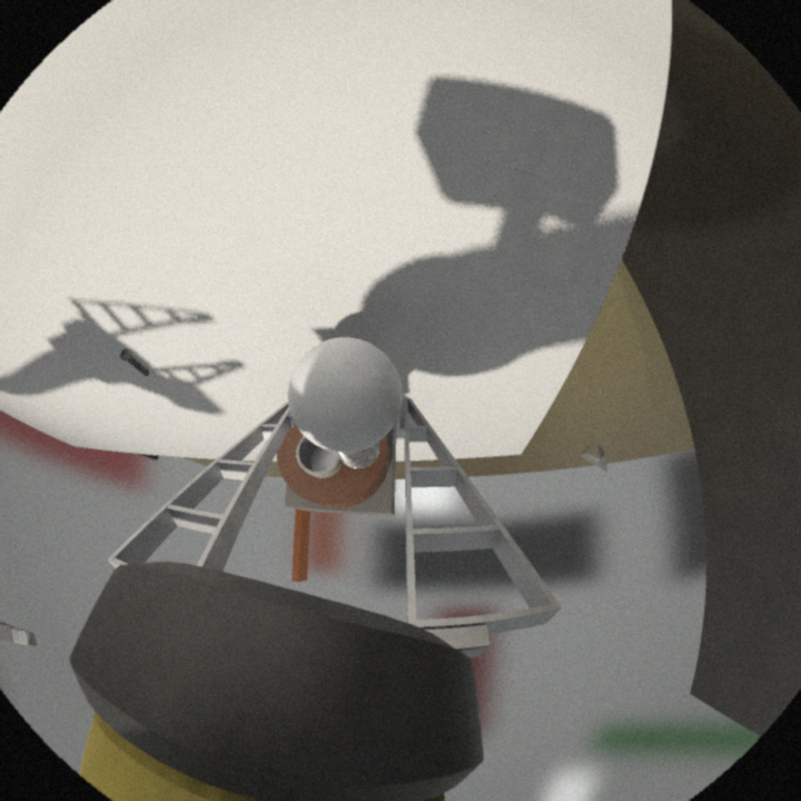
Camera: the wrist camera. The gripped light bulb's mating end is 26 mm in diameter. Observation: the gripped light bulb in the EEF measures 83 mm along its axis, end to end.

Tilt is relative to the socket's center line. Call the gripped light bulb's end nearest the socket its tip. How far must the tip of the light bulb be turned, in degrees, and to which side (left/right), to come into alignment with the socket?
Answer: 2 degrees, right

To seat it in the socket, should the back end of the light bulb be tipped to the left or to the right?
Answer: left

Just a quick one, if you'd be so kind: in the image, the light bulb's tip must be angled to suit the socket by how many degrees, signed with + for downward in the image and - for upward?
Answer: -11°

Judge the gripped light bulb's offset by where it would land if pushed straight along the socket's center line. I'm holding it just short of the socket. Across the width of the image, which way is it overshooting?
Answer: To the right.
